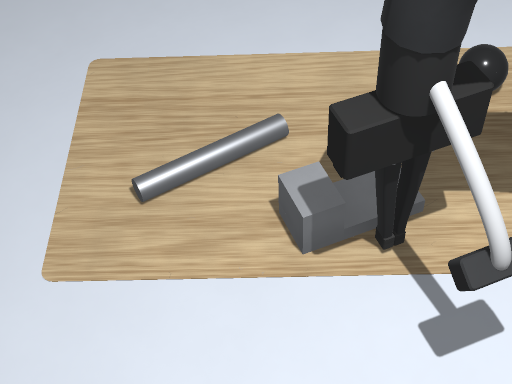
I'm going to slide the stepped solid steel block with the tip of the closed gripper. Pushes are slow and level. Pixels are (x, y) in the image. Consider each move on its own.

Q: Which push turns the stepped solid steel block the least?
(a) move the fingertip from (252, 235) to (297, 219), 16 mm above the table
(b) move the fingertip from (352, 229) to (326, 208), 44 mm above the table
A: (a)

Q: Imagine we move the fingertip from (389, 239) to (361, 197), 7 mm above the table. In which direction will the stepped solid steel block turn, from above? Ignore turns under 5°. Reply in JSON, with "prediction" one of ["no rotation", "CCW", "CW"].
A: {"prediction": "CCW"}

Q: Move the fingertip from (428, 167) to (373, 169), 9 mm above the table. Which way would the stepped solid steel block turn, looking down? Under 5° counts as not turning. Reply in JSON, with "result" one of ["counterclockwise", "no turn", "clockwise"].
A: {"result": "counterclockwise"}

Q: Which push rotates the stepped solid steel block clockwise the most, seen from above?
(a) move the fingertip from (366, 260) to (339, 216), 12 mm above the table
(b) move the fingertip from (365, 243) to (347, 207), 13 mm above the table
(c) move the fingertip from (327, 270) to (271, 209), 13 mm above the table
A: (c)

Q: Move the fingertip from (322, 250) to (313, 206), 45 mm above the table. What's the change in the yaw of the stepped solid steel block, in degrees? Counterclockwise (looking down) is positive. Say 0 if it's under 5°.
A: -13

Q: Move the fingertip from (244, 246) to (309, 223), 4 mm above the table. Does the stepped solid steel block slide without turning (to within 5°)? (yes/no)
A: yes
